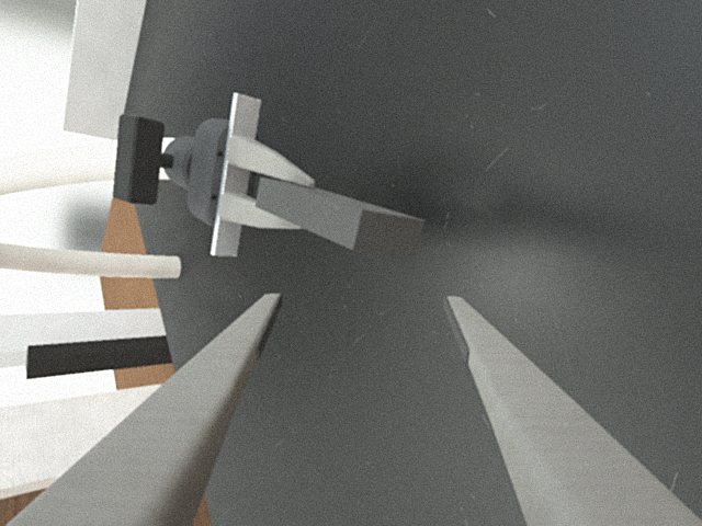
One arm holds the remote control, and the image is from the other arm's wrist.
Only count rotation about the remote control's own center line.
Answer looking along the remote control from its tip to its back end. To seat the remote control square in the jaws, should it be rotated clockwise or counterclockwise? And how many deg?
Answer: 2° counterclockwise
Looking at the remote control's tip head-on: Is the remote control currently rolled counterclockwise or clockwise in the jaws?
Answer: clockwise
